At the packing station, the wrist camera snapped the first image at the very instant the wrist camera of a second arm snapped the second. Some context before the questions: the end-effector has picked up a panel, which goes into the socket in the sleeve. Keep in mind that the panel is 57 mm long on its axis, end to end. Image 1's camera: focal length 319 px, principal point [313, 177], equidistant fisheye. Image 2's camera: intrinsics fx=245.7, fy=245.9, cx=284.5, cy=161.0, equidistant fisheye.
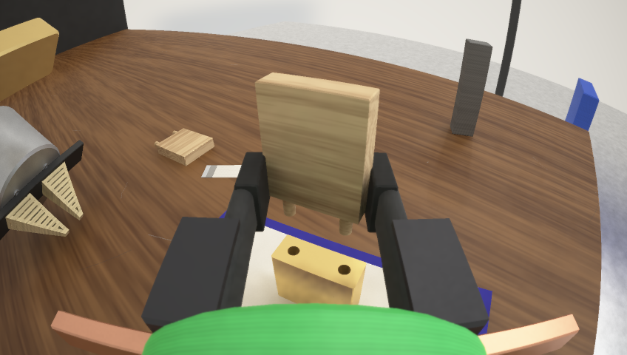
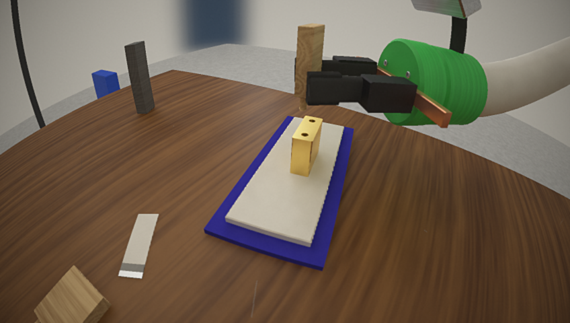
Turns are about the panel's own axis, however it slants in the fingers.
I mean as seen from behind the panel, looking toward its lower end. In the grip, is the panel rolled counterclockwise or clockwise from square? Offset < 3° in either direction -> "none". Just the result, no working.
clockwise
